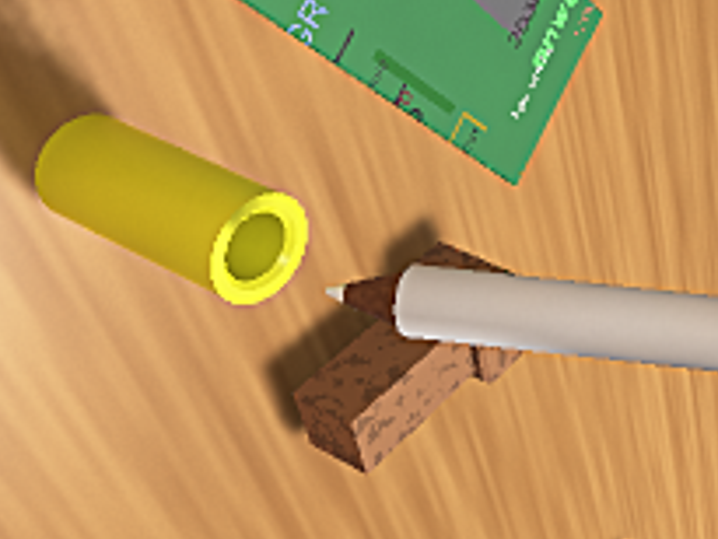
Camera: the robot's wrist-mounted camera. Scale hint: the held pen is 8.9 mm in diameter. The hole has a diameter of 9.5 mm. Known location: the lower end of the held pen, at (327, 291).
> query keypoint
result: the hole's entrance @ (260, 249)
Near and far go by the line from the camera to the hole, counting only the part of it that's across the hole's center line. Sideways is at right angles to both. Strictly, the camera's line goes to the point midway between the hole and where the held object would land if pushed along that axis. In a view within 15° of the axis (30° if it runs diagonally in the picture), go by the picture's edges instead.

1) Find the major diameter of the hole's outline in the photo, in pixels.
76 px

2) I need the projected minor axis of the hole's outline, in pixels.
52 px

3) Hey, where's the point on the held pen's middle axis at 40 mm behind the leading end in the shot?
(640, 325)

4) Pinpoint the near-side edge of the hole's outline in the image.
(236, 237)

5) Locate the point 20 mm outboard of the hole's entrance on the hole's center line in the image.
(377, 304)

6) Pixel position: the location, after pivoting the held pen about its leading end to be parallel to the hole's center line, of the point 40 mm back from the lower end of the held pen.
(587, 416)

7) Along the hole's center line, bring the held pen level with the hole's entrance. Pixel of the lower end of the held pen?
(258, 258)

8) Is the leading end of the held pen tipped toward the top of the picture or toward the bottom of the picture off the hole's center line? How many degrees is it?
Down, 18 degrees

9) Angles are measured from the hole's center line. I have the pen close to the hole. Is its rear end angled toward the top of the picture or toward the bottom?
Top

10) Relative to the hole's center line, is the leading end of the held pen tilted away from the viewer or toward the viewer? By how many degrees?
Toward, 10 degrees

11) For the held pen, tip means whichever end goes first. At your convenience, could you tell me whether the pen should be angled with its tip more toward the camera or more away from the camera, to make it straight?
Away

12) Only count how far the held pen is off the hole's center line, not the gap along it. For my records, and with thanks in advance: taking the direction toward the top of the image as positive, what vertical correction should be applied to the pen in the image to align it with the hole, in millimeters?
+1 mm

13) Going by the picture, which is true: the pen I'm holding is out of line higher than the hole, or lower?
lower
